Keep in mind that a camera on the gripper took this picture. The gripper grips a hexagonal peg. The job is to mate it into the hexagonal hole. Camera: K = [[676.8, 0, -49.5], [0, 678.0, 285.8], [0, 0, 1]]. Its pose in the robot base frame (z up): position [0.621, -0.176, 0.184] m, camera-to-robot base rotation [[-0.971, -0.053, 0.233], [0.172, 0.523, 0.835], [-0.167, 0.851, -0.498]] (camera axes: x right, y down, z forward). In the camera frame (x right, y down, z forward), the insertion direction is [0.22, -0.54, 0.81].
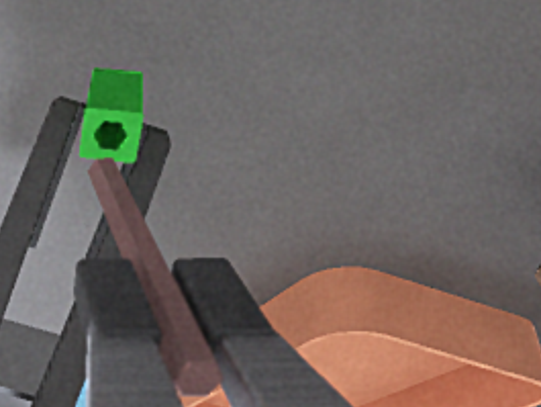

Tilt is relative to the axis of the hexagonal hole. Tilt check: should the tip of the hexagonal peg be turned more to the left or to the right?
right

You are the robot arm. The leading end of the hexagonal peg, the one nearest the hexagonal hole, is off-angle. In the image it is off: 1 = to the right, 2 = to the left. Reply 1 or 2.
2
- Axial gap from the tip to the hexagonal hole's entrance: 5.3 mm

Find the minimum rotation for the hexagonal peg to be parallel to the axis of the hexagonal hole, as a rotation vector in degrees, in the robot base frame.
[0, 11, 5]

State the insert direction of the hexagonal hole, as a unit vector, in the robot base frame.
[0.00, 0.44, -0.90]

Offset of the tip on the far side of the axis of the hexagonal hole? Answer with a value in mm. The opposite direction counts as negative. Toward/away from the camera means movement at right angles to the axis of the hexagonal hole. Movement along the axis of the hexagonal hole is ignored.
6.1

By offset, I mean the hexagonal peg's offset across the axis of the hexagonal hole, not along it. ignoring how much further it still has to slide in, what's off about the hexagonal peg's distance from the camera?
it's too far

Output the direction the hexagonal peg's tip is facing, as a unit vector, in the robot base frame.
[0.22, 0.42, -0.88]

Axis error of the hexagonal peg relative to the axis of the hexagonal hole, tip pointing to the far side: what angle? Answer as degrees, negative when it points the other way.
0
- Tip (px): (102, 170)

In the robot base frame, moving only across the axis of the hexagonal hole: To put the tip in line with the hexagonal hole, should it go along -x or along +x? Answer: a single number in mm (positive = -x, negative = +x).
1.2
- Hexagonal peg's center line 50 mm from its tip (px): (159, 294)
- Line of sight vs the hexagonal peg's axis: 26°
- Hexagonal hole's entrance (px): (110, 135)
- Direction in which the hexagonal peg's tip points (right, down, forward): [0.01, -0.54, 0.84]
